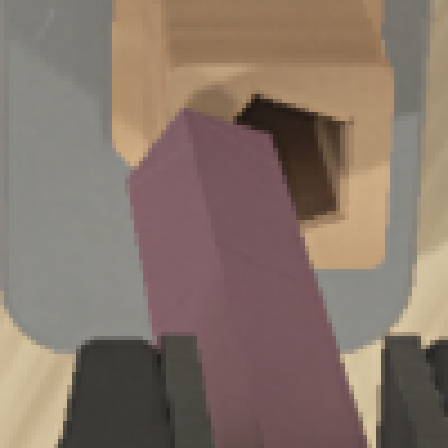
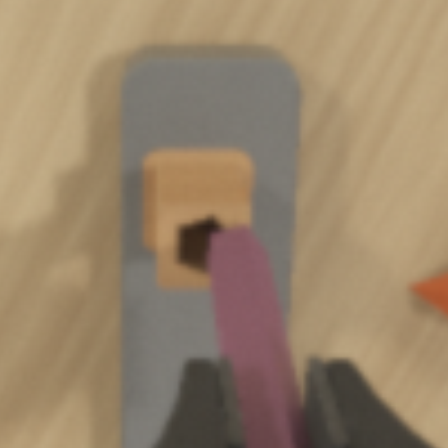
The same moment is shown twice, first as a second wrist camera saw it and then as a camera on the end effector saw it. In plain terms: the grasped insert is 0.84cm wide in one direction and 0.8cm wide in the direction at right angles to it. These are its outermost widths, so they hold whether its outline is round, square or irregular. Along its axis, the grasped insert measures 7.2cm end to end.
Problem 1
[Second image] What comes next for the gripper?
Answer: Swing the grasped insert's back end 3° to the near side, pivoting on its tip. Move the grasped insert 4.2 mm left and 1.0 mm to the near side. Then slide it straight in.
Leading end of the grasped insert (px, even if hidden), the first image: [204, 176]
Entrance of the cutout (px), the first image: [277, 168]
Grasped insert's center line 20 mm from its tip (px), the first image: [233, 295]
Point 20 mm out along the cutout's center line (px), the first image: [312, 303]
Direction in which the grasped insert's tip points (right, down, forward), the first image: [0.00, -0.38, 0.93]
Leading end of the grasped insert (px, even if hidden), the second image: [235, 251]
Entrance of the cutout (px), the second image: [203, 246]
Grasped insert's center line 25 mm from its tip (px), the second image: [248, 325]
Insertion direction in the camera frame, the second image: [0.00, -0.42, 0.91]
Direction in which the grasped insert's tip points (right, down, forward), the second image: [0.00, -0.47, 0.88]
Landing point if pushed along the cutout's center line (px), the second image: [234, 247]
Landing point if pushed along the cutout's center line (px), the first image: [202, 167]
